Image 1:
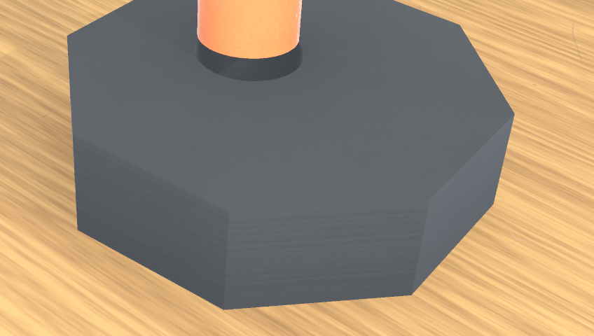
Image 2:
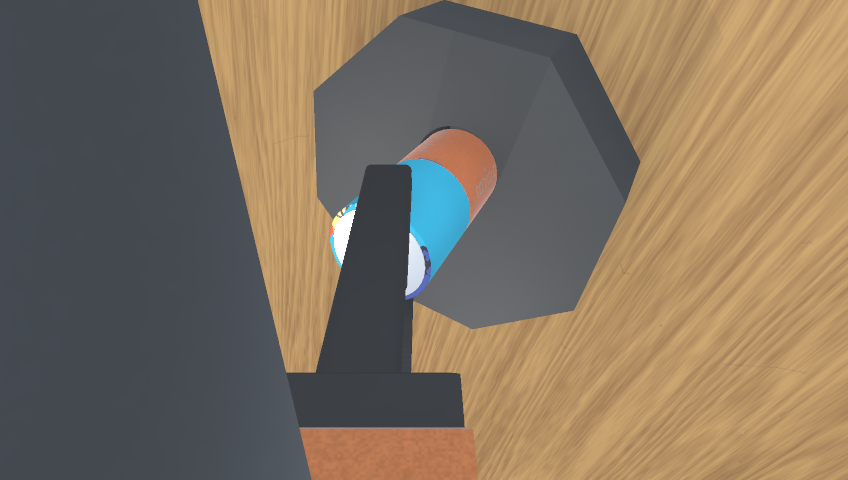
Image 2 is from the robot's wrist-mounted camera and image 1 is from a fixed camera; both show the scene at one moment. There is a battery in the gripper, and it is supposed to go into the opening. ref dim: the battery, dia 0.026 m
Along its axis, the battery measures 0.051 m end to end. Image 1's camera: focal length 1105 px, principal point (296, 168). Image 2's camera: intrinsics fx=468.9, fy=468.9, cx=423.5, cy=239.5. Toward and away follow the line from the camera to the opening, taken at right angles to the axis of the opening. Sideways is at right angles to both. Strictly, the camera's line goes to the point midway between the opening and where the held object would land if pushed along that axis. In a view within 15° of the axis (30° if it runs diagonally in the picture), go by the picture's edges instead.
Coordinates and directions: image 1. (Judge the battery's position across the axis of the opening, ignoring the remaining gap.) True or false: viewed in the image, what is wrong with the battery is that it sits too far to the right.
False
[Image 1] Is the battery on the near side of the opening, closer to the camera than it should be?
No
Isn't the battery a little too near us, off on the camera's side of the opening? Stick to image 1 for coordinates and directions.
No
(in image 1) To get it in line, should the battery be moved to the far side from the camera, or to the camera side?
To the camera side, 2 mm.
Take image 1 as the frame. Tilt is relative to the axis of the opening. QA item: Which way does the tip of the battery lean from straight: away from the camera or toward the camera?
The tip leans 5° toward the camera.
